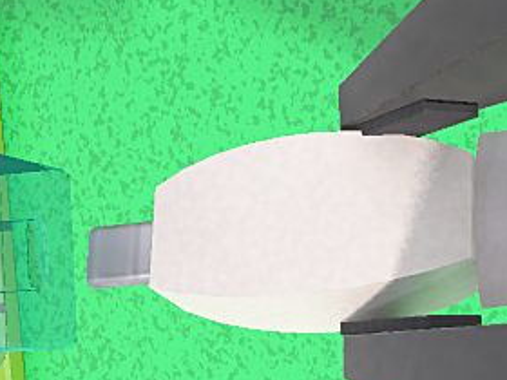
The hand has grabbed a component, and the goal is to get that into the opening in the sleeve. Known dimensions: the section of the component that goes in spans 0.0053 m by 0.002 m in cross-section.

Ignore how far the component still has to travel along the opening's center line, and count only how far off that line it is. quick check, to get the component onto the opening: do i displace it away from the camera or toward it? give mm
toward the camera, 1.0 mm
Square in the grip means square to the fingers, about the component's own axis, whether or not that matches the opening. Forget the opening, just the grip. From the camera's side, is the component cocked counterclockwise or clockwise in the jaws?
clockwise
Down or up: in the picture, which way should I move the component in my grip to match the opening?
up
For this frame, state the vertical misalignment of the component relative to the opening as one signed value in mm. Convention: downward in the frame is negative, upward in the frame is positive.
-0.6 mm
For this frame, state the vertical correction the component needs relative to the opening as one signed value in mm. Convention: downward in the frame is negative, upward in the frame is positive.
+0.6 mm
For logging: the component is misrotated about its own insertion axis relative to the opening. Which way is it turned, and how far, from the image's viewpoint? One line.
clockwise 15 degrees
